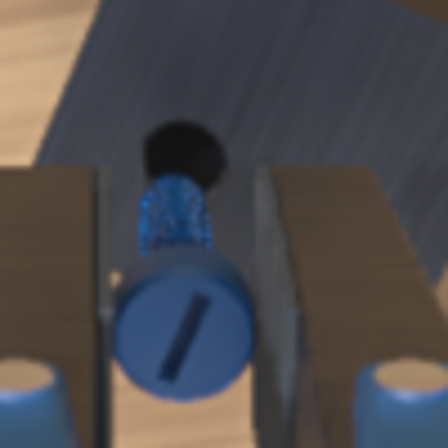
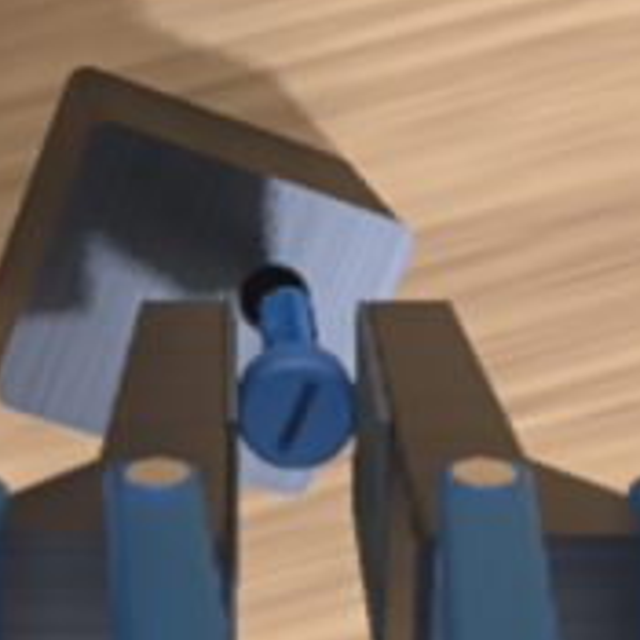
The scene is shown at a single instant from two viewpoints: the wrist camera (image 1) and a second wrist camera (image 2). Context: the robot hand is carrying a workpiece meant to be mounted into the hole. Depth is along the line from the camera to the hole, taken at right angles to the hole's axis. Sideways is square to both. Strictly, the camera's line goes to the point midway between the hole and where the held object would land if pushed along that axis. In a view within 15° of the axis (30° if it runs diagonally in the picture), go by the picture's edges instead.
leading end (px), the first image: (171, 206)
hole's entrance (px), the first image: (182, 162)
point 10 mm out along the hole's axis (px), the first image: (169, 202)
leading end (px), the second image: (286, 312)
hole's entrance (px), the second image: (273, 299)
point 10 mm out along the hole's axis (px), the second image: (289, 327)
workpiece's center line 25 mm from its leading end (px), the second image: (295, 400)
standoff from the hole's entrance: 8 mm
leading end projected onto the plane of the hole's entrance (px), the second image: (273, 290)
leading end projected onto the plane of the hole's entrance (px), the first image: (182, 173)
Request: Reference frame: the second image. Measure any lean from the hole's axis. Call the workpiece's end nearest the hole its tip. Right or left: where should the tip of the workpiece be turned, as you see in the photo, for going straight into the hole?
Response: left
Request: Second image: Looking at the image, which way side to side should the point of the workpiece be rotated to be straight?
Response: Left
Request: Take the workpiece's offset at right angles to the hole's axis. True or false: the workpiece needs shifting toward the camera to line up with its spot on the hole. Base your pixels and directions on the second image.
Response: False
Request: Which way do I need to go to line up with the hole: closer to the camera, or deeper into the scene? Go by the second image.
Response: Deeper into the scene.
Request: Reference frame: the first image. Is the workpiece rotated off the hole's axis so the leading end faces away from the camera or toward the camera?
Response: away
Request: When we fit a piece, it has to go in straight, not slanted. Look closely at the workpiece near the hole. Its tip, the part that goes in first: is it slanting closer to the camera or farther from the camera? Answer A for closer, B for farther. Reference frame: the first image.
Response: B
